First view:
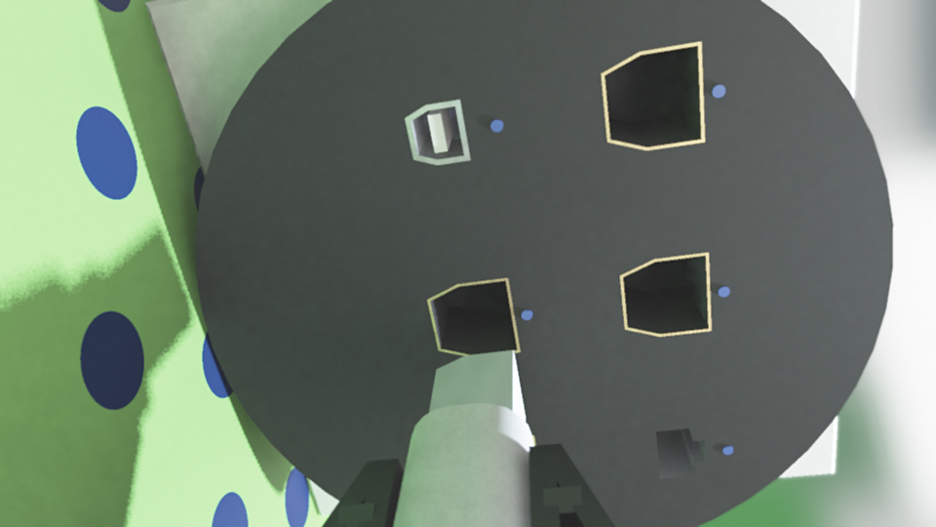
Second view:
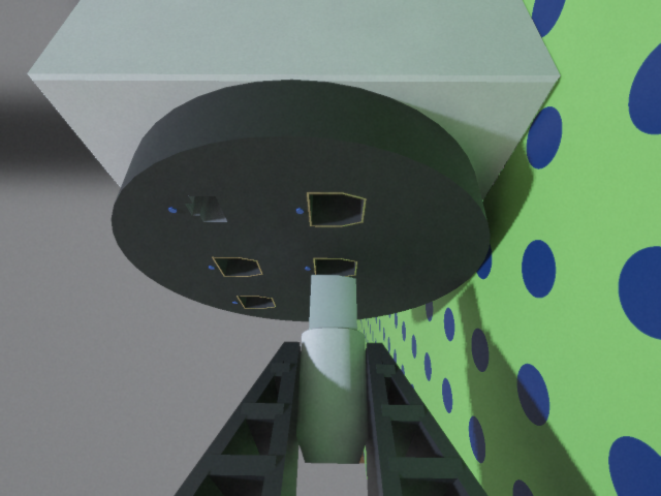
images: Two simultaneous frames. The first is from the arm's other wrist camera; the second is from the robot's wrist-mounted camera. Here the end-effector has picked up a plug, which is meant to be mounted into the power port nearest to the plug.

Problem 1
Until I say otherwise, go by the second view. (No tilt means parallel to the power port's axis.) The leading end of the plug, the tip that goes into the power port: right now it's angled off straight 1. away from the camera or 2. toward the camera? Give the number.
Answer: 1

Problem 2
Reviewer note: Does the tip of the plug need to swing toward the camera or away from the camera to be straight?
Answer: The tip needs to swing 2° toward the camera.

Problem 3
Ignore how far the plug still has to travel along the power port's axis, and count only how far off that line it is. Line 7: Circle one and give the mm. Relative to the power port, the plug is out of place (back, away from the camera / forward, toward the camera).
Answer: Forward, toward the camera, 8 mm
